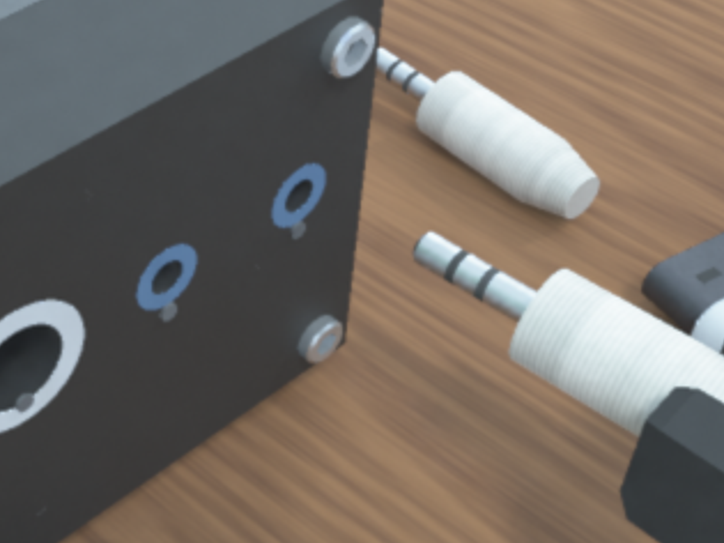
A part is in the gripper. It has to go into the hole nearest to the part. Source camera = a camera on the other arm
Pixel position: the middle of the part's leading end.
(419, 244)

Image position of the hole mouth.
(298, 195)

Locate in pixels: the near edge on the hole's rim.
(290, 190)

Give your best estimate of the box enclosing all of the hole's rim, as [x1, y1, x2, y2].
[284, 178, 313, 212]

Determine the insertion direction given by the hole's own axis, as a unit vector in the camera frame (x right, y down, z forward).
[-0.62, -0.52, 0.58]

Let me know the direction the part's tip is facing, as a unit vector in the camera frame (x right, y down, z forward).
[-0.71, -0.47, 0.53]

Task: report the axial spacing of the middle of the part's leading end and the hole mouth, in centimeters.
1.29 cm

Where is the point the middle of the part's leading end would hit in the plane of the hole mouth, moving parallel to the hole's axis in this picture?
(328, 180)

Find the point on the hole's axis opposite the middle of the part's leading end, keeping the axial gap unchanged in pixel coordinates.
(390, 261)

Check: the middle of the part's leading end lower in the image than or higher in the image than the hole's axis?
higher

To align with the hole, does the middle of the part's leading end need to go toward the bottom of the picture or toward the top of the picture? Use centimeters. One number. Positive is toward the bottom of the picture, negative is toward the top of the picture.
0.31

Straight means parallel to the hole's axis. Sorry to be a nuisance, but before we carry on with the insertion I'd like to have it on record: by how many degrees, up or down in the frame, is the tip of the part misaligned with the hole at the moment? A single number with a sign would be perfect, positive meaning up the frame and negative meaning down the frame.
-5°

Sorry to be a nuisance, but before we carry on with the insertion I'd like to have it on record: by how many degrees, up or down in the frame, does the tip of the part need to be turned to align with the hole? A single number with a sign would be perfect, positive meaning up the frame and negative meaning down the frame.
+5°

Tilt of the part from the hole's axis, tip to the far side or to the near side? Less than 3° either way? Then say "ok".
near side

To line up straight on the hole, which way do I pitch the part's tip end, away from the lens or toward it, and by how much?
Away from the lens, 4°

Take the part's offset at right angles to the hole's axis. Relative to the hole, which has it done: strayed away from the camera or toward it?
away
